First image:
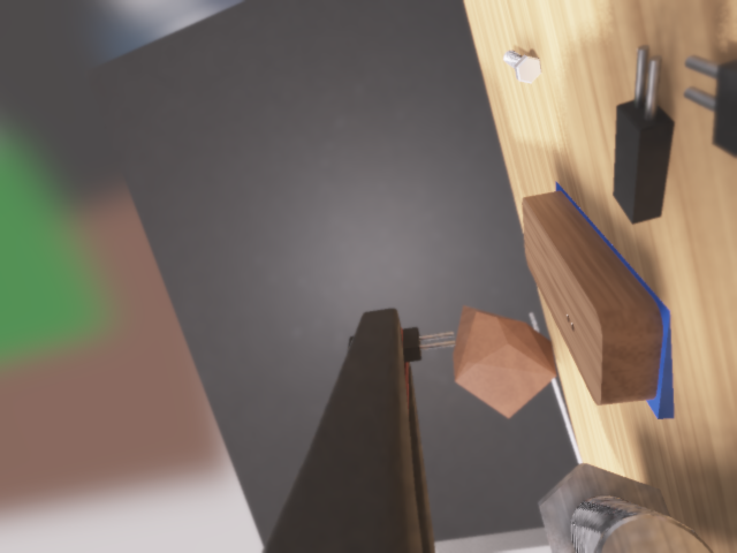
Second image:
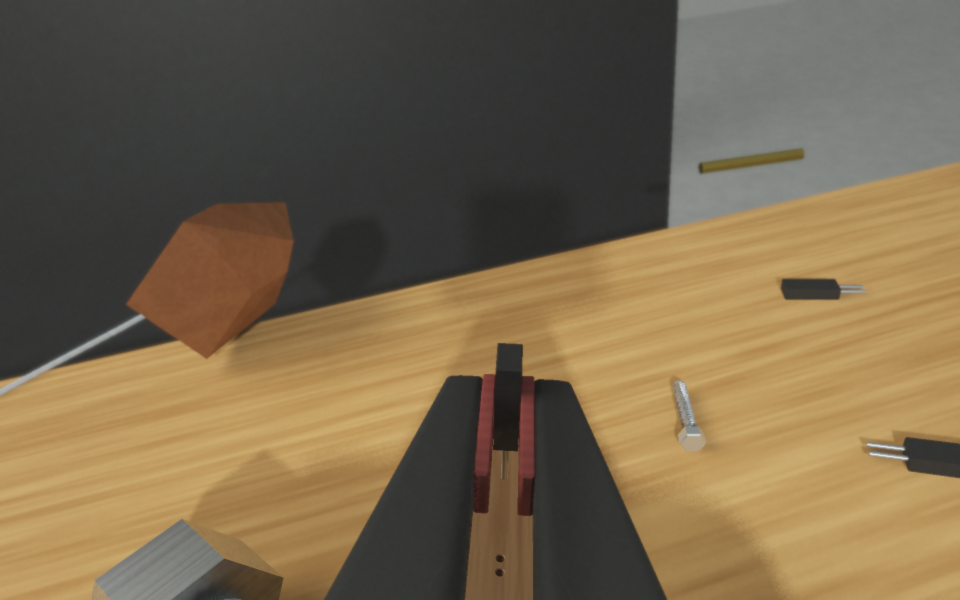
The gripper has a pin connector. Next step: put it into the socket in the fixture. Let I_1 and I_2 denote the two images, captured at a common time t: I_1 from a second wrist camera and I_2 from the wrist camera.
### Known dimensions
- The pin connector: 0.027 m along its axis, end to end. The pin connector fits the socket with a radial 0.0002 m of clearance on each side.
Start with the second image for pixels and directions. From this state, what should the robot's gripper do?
It's lined up and straight, so slide it straight in.
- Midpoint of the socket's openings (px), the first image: (570, 322)
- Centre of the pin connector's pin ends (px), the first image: (454, 338)
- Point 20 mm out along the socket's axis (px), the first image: (485, 334)
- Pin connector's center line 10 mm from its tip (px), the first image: (414, 343)
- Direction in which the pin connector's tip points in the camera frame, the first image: [0.97, -0.16, -0.17]
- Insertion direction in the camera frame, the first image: [0.97, -0.16, -0.17]
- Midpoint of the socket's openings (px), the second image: (500, 565)
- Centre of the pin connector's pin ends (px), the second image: (504, 470)
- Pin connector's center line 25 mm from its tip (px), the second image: (509, 365)
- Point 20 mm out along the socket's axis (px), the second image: (502, 499)
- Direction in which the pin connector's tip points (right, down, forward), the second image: [-0.01, 0.86, 0.51]
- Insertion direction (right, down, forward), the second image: [-0.01, 0.86, 0.51]
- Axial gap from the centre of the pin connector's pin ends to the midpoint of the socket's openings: 28 mm
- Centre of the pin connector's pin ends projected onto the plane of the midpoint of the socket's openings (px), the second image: (500, 564)
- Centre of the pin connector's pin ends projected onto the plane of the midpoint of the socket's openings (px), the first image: (570, 322)
